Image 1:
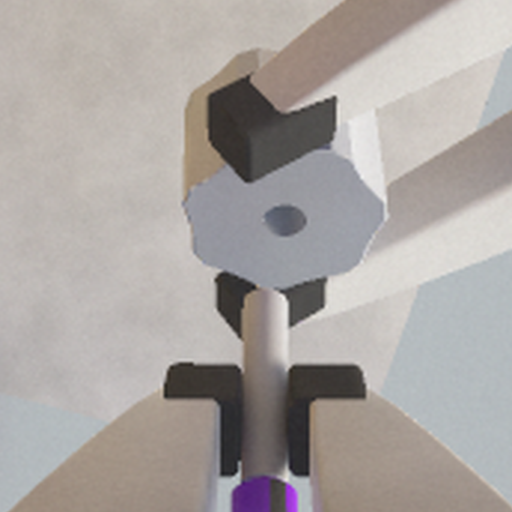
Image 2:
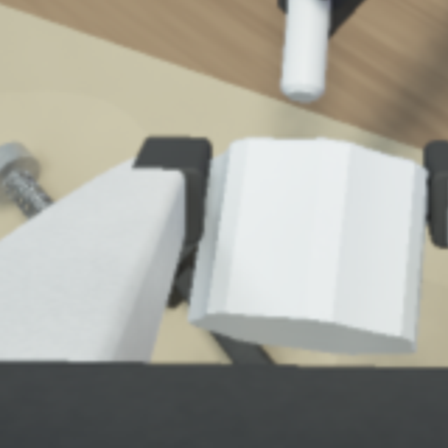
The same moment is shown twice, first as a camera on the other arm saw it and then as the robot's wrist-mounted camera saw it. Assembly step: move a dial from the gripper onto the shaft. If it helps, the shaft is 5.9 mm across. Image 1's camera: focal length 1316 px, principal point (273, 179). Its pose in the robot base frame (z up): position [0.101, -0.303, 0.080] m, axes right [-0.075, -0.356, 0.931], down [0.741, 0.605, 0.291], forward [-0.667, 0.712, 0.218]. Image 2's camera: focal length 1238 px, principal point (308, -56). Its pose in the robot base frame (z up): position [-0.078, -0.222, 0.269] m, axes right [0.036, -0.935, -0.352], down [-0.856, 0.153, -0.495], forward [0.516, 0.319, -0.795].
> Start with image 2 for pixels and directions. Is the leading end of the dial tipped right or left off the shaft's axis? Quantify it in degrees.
right, 3°
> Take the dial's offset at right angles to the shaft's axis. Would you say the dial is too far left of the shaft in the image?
No
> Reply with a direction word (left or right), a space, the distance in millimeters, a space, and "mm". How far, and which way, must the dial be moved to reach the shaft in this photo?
left 3.5 mm
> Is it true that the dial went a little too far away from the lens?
No
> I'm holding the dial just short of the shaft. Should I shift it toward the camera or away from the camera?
I should shift it away from the camera.
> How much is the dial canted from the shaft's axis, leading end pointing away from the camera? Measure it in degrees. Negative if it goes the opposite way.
-2
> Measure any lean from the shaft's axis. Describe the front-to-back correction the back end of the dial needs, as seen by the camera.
Leaning toward the camera
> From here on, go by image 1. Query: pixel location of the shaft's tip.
(265, 297)
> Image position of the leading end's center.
(284, 220)
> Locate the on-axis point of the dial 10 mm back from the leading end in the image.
(282, 172)
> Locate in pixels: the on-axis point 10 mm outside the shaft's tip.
(265, 242)
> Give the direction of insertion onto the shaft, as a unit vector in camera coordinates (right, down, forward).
[0.00, 0.72, -0.69]
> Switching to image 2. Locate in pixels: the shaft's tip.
(302, 96)
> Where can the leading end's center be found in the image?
(322, 169)
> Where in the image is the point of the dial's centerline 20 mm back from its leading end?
(304, 326)
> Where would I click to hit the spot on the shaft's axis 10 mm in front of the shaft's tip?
(296, 167)
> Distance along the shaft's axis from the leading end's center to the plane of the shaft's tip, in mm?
10.9 mm
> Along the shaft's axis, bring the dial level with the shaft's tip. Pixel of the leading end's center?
(327, 91)
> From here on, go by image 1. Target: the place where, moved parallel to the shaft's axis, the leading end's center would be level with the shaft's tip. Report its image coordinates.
(285, 280)
